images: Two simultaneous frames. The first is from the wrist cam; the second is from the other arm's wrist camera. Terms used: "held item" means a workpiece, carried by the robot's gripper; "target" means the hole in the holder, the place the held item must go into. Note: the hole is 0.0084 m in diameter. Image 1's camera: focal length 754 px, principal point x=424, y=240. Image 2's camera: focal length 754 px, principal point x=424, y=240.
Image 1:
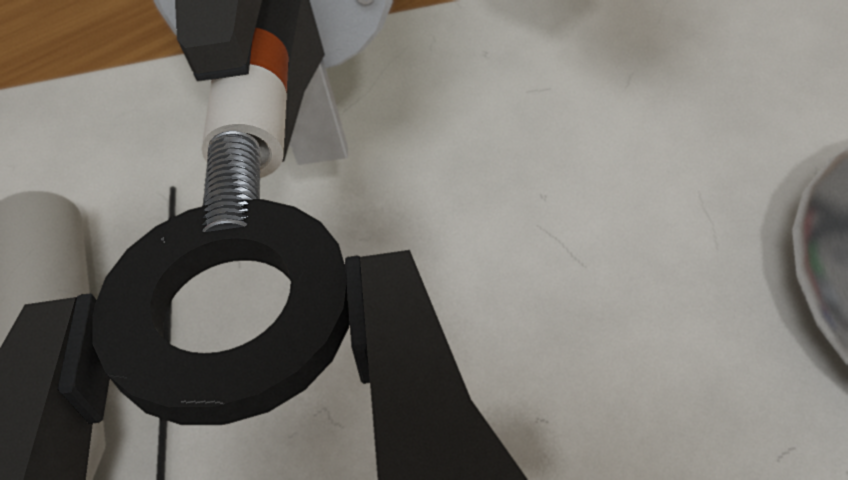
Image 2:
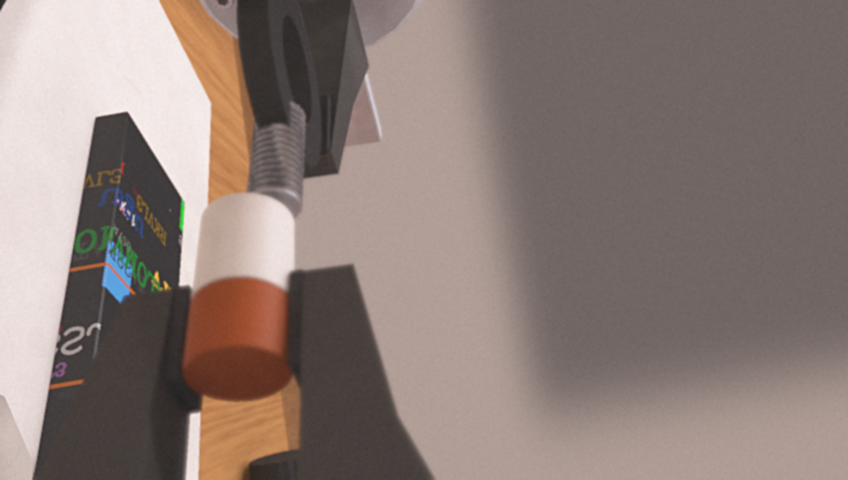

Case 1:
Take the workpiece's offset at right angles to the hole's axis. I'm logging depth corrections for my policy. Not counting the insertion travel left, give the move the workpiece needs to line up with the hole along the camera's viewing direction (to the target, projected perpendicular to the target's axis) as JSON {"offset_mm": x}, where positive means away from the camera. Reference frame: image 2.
{"offset_mm": 1}

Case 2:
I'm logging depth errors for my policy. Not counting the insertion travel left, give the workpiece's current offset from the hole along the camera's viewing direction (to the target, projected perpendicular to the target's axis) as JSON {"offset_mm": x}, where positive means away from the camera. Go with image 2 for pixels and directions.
{"offset_mm": -1}

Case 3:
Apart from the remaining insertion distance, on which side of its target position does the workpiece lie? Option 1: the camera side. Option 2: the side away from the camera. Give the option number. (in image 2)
1

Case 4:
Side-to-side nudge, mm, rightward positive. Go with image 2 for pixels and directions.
-3 mm

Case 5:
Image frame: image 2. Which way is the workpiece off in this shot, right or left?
It's off to the right.

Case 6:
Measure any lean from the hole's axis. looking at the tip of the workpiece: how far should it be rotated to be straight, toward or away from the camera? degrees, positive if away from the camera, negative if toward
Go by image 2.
-4°

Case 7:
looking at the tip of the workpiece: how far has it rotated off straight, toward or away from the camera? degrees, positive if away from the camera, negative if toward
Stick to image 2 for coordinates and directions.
+4°
